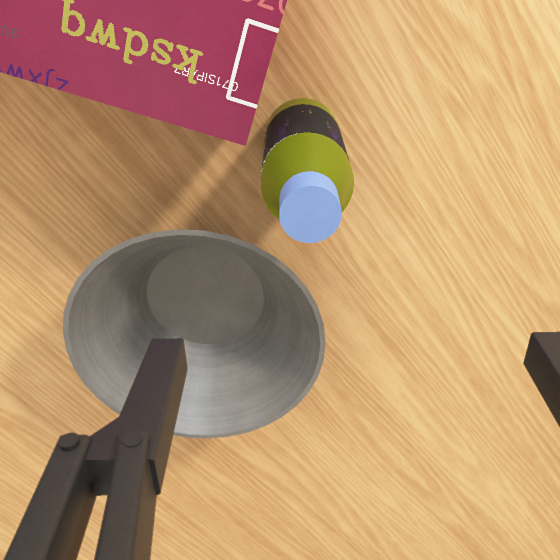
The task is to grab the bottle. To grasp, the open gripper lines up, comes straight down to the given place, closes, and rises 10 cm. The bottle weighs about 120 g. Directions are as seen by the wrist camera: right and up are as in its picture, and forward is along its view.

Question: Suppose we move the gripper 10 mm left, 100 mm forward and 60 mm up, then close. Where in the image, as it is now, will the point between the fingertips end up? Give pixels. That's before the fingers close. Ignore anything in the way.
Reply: (306, 201)

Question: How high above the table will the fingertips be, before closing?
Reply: 95 mm

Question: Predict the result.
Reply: It's held firmly, and lifts cleanly.

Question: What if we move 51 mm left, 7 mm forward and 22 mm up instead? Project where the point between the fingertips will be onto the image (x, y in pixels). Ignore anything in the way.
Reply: (190, 280)

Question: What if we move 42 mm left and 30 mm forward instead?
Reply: (228, 341)

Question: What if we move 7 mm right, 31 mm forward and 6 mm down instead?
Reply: (363, 356)

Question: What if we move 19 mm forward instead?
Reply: (347, 344)

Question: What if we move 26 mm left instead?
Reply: (268, 351)

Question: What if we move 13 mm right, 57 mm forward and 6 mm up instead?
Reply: (369, 319)
